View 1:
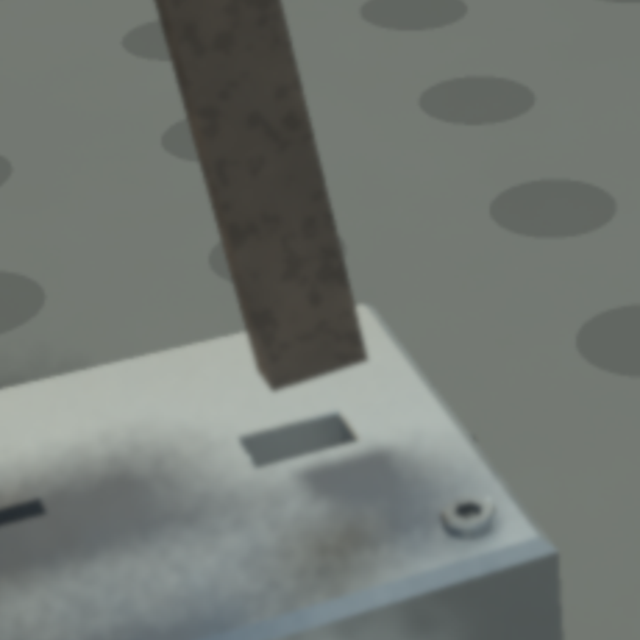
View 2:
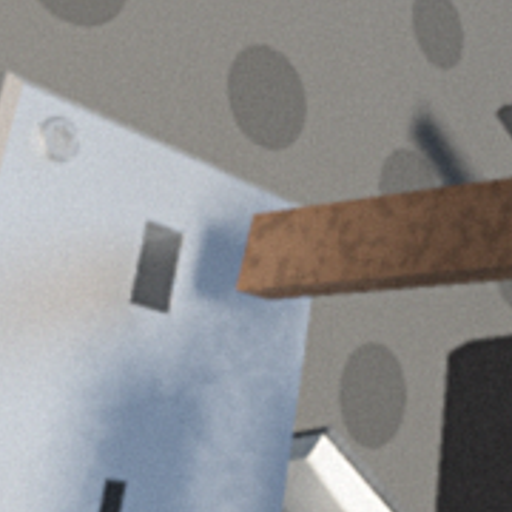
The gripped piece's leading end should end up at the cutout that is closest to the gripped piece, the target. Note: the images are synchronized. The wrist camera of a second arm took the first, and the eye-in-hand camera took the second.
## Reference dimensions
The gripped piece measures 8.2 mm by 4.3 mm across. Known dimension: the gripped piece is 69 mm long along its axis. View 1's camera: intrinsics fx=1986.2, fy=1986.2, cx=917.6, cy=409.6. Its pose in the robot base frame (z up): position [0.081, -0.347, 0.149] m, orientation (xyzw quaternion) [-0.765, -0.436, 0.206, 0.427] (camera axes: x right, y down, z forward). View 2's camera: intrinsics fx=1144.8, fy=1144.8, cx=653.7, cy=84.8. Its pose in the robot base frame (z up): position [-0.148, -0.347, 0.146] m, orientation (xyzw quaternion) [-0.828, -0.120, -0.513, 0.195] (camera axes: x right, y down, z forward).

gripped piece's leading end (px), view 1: (313, 365)
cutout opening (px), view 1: (298, 438)
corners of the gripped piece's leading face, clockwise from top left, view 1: (257, 370), (351, 340), (368, 360), (272, 392)
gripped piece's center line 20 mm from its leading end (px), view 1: (256, 147)
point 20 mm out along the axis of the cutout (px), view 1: (270, 238)
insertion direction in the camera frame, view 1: [-0.06, 0.83, 0.55]
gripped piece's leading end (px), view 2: (260, 257)
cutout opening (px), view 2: (158, 266)
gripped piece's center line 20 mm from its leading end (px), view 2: (401, 241)
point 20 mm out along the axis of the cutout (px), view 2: (306, 239)
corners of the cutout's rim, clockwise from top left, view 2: (148, 219), (185, 233), (169, 314), (130, 302)
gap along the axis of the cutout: 9.8 mm
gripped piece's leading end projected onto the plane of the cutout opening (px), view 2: (192, 269)
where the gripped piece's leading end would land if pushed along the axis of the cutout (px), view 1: (325, 461)

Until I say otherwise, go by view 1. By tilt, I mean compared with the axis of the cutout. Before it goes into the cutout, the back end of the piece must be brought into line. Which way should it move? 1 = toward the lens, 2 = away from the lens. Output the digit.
1

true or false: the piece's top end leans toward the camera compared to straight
false

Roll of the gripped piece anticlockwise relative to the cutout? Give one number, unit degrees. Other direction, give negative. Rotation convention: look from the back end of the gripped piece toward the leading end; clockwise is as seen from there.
0

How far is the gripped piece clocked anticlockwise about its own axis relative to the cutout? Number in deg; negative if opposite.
0

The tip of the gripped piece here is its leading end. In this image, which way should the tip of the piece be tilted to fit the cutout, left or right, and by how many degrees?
Left, 6 degrees

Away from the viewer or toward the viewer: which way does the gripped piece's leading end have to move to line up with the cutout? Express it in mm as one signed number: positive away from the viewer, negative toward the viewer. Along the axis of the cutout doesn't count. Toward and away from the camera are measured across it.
4.0

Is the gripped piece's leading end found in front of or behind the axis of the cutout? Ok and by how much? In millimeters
4.0 mm in front
